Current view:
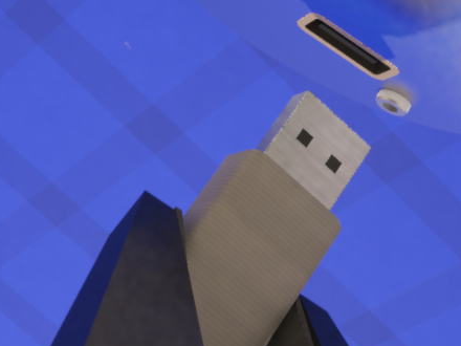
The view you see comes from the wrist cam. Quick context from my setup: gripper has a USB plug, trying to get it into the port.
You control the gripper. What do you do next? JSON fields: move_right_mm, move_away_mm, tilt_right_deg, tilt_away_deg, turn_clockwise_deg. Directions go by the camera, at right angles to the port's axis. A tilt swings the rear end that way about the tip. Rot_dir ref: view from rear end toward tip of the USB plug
{"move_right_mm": -3.2, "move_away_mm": 0.6, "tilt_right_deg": 5, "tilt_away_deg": 7, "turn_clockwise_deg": -6}

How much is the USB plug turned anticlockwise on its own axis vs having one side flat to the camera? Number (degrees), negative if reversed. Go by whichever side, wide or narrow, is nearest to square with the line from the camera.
-20

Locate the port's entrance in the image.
[347, 47]

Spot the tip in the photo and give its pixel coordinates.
[332, 121]

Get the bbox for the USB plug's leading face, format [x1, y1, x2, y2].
[293, 89, 372, 151]

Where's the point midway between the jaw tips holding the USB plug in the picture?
[219, 268]

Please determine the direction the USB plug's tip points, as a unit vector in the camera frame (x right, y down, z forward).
[0.57, -0.75, 0.34]

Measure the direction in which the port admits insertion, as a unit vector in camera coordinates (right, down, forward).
[0.50, -0.83, 0.24]

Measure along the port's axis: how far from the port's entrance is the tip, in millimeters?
11 mm

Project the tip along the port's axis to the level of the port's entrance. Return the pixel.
[368, 56]

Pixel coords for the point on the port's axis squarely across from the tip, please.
[311, 111]

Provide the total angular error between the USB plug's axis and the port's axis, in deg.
8 deg
